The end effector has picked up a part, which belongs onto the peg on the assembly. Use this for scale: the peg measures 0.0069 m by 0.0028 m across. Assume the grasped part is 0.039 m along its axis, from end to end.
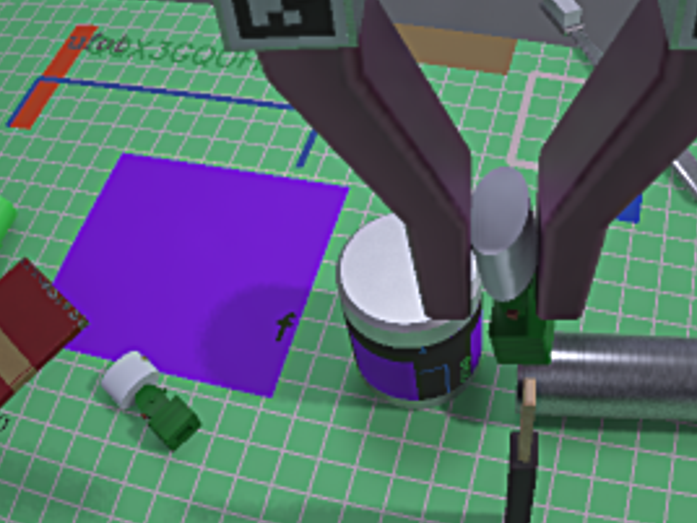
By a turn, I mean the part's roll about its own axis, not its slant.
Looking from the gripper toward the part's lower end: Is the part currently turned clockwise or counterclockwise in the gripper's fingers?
Clockwise

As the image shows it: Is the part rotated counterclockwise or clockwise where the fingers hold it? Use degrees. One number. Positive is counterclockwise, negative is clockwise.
-8

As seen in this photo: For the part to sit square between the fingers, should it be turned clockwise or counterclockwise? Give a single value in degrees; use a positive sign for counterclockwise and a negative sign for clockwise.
8
